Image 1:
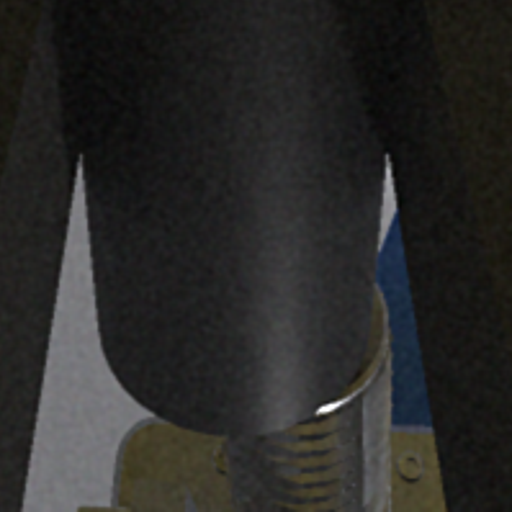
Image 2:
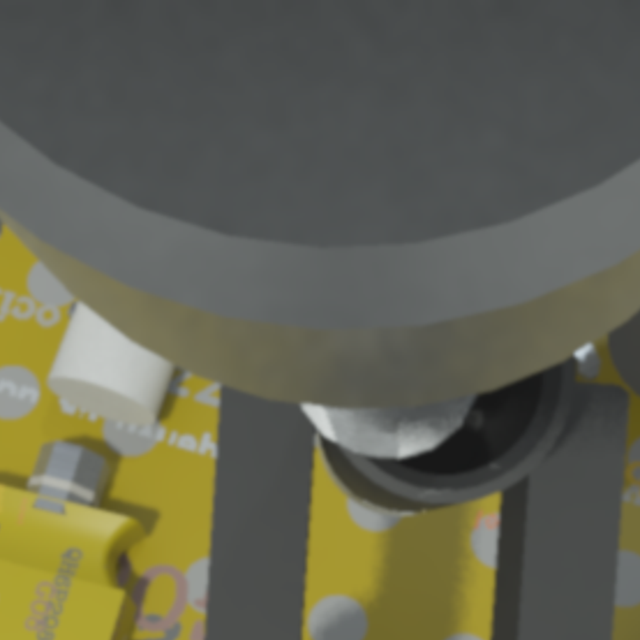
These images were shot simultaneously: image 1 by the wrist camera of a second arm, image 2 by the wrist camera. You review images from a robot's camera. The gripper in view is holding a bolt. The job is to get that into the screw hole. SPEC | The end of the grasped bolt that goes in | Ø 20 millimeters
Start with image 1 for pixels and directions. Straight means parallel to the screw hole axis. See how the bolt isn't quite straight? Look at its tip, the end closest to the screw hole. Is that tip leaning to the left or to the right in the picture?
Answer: Left

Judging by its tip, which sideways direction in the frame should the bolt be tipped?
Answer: Right

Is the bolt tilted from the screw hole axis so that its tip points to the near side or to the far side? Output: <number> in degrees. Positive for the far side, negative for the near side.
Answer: -5.5

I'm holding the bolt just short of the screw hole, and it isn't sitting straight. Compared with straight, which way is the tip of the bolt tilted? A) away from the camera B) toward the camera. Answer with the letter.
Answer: B
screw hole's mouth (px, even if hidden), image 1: [234, 308]
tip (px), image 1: [295, 317]
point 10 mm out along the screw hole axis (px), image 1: [234, 370]
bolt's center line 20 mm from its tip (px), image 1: [303, 419]
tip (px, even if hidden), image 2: [388, 367]
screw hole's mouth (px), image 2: [446, 372]
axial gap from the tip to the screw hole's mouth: 1.3 mm
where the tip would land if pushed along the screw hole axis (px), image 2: [387, 369]
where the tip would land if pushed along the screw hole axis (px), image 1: [295, 309]

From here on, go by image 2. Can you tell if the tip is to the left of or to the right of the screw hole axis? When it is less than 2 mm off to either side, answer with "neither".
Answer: left

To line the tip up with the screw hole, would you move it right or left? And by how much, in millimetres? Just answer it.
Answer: 6.3 mm right
